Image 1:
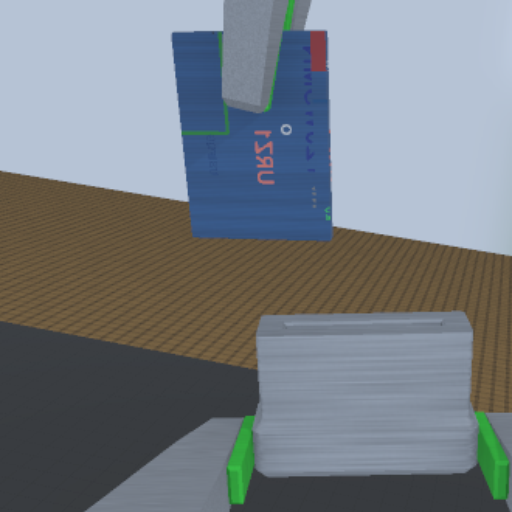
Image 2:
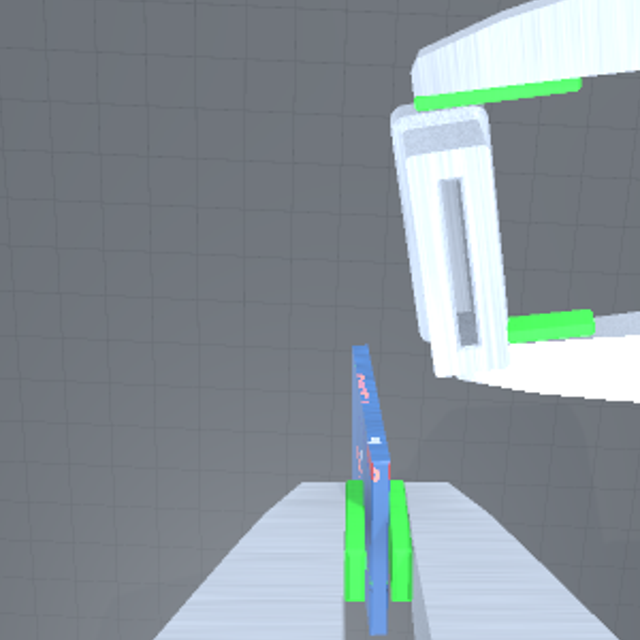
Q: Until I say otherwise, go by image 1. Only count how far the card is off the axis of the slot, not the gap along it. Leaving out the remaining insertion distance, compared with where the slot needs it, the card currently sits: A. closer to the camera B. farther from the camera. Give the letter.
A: B
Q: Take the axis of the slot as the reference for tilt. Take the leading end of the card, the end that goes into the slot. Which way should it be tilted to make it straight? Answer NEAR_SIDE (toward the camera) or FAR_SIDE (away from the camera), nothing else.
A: NEAR_SIDE
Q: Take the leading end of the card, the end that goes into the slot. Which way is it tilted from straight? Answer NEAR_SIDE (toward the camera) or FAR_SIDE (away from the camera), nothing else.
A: FAR_SIDE
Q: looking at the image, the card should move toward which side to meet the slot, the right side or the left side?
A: the right side
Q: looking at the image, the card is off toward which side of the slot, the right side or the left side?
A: the left side
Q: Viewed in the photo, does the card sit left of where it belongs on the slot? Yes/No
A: Yes
